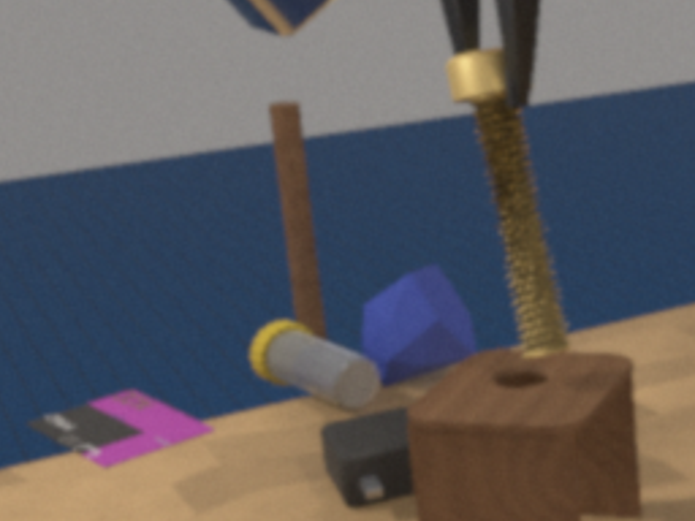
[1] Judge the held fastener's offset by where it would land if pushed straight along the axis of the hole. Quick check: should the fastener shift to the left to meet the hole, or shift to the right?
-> It should shift to the left.

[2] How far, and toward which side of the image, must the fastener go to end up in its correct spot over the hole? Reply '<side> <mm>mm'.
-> left 11mm

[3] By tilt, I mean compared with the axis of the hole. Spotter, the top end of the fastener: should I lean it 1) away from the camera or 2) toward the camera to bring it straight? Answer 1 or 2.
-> 2

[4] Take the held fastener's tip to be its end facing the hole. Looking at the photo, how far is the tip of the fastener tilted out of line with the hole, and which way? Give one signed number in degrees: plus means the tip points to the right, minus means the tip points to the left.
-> 7.0°

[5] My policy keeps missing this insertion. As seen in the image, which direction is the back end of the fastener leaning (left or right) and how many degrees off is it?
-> Left, 7.0 degrees

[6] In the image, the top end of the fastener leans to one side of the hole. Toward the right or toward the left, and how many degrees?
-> Toward the left, 7.0°

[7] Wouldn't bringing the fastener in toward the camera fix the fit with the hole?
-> No
